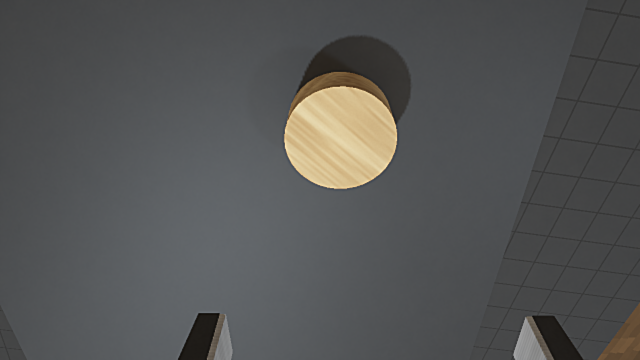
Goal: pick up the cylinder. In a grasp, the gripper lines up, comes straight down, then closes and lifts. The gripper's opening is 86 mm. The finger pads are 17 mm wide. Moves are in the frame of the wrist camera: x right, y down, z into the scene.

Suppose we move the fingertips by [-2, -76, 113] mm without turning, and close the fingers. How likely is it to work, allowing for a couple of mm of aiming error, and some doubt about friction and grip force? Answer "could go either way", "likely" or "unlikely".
likely

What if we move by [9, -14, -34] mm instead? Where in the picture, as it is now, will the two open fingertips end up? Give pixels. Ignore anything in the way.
[236, 325] and [631, 328]

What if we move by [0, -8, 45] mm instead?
[252, 273] and [467, 274]

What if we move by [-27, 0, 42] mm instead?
[184, 295] and [401, 296]

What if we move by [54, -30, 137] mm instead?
[363, 205] and [503, 205]

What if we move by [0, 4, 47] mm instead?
[253, 302] and [465, 303]

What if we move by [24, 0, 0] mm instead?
[309, 331] and [599, 334]

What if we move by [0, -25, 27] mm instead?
[245, 238] and [484, 238]

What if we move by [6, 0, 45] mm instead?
[266, 293] and [481, 295]
